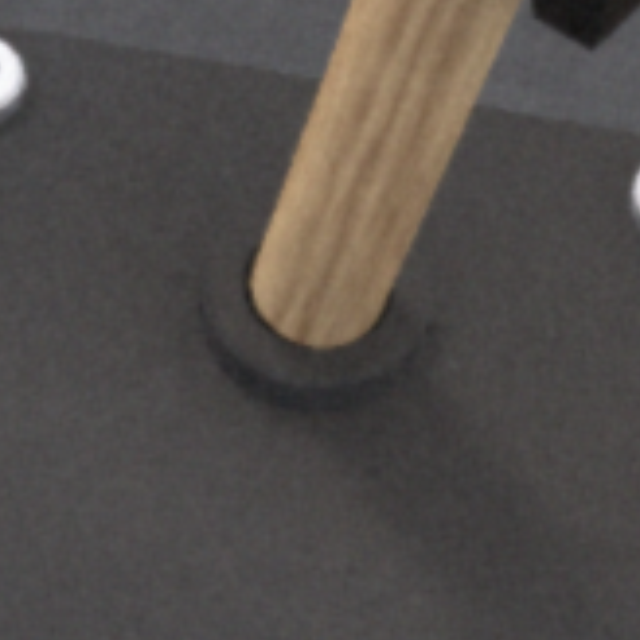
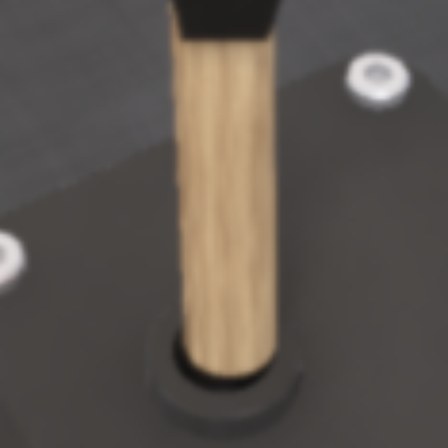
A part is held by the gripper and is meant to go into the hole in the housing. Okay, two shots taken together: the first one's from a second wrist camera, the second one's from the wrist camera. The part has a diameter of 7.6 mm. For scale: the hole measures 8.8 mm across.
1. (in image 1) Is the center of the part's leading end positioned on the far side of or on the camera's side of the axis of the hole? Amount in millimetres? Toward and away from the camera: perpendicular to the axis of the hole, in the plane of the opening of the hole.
camera's side, 1 mm
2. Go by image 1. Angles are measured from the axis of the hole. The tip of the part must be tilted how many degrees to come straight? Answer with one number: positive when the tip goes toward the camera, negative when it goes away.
+3°
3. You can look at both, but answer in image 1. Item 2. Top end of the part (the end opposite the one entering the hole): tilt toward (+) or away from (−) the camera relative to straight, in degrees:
3°
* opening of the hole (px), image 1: [319, 283]
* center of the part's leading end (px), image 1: [317, 287]
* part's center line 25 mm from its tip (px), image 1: [412, 56]
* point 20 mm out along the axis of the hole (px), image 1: [347, 78]
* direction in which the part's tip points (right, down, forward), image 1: [-0.25, 0.58, 0.78]
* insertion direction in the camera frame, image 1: [-0.13, 0.64, 0.75]
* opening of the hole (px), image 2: [223, 349]
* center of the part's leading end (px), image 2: [231, 341]
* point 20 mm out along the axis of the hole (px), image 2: [225, 192]
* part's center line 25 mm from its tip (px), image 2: [225, 108]
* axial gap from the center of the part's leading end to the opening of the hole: 1 mm
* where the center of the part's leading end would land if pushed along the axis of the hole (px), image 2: [230, 346]
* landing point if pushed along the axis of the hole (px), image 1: [317, 293]
